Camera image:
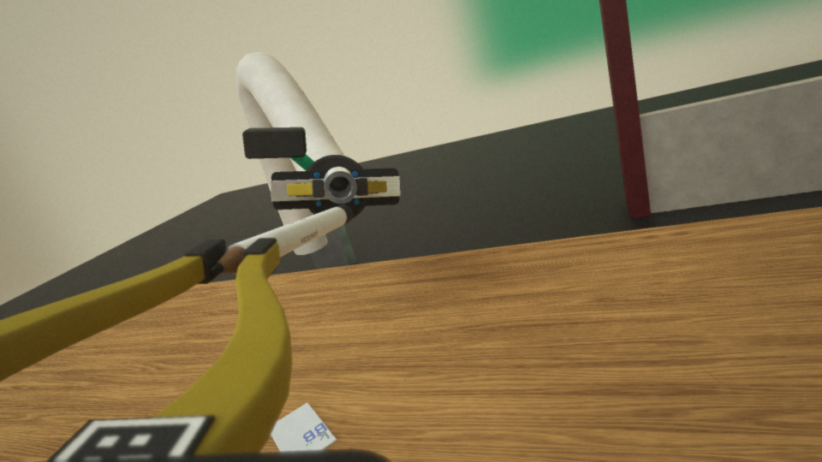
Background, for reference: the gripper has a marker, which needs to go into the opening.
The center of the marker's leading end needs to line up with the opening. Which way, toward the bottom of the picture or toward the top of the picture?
Up
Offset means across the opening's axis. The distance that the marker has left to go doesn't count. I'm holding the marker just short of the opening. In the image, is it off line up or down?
down
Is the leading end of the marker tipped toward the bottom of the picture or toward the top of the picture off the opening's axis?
Down
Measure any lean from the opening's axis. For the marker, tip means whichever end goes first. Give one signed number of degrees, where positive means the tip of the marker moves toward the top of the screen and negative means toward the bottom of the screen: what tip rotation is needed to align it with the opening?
2
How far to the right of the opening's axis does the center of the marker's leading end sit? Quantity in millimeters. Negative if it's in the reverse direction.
1.9
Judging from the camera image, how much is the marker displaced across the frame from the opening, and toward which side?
1.9 mm toward the right
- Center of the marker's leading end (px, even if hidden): (344, 213)
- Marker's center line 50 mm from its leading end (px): (314, 226)
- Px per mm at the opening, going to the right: 1.6
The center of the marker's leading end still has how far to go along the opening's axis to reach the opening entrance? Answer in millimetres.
Unclear from nearly end-on: probably 0 to 27 mm. A look from the side would settle it.
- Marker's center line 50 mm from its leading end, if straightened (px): (348, 229)
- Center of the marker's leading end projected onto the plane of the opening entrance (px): (344, 213)
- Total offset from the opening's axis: 16.3 mm
